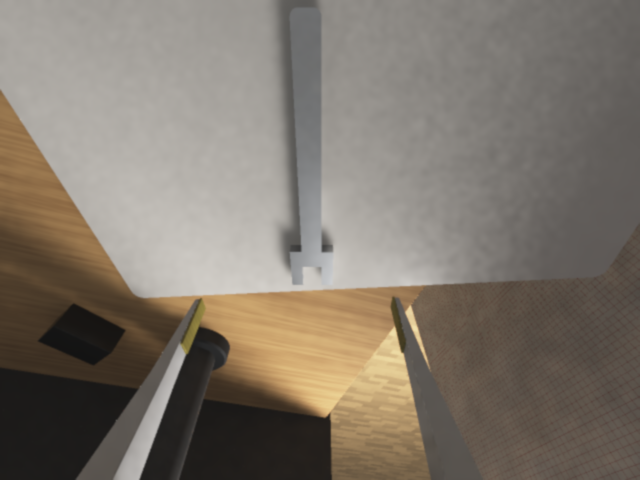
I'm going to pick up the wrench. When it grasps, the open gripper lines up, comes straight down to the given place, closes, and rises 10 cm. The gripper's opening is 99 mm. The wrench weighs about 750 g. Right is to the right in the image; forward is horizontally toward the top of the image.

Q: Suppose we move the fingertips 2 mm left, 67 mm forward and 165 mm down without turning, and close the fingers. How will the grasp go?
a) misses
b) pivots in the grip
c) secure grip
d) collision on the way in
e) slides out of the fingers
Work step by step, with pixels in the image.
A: Open fingertips: [246, 98] and [364, 95]
Their height above the table: 7 mm
Way in: clear.
The fingers overlap it by 6 mm from their tips.
Width at the pads: 22 mm
Once gripped, the pads press on it head-on.
Weight: about 750 g
Center of mass: [310, 193], 91 mm horizontally from the middle of where it's gripped
That's more twist than the pads can resist.
Answer: b

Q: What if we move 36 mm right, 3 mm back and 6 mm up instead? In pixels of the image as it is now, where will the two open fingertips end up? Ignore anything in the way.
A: [271, 317] and [463, 315]

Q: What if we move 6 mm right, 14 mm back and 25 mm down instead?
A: [231, 288] and [389, 287]

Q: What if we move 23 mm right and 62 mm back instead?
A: [261, 367] and [413, 366]

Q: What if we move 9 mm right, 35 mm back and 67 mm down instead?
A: [253, 267] and [380, 266]

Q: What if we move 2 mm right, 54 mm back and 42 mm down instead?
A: [241, 308] and [373, 307]

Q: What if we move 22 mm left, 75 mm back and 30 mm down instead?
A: [210, 338] and [340, 337]

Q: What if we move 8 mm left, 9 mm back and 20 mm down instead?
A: [205, 287] and [370, 286]
